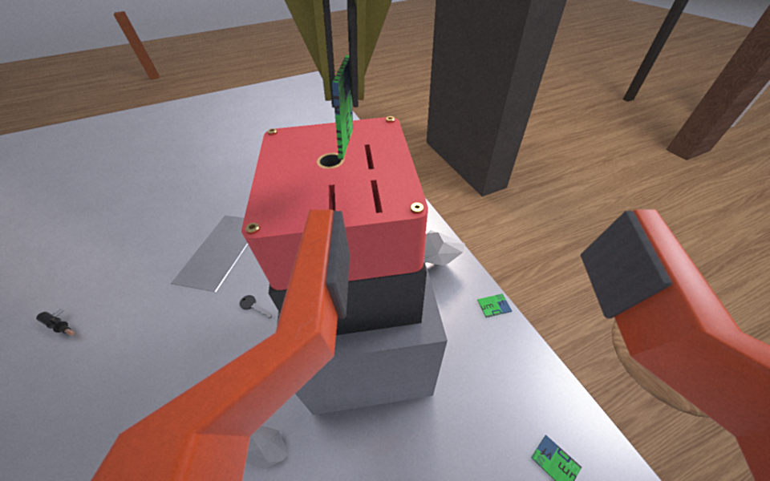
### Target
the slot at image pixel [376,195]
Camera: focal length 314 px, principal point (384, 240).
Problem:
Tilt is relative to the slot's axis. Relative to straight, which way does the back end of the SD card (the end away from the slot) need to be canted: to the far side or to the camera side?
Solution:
Far side
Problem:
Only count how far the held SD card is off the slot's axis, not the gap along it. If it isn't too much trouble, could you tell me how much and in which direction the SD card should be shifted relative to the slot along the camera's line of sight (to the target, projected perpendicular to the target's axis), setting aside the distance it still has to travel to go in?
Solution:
8.6 mm toward the camera
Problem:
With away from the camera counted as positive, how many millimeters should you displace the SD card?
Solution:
-8.6 mm
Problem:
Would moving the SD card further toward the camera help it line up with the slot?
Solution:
Yes
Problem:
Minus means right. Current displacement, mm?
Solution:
11.2 mm
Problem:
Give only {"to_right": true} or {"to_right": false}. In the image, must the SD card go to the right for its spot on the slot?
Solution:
{"to_right": true}
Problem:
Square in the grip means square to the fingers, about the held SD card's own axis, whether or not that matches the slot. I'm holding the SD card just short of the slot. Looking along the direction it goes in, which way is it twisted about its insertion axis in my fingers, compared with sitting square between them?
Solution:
Clockwise
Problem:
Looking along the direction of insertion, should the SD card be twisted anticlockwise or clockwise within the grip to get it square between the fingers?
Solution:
anticlockwise
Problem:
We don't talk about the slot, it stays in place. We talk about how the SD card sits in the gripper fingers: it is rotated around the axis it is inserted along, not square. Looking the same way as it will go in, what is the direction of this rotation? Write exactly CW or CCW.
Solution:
CW
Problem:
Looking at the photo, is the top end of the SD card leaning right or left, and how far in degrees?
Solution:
Right, 5°
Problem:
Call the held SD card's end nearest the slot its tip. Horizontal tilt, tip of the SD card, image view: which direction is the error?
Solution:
Left
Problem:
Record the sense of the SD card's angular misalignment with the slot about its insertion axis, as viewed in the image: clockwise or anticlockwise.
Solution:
clockwise
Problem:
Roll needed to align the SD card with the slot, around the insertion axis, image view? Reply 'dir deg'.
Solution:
ccw 14
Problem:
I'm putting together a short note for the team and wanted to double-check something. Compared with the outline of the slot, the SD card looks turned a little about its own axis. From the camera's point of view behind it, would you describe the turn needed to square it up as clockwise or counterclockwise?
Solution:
Counterclockwise
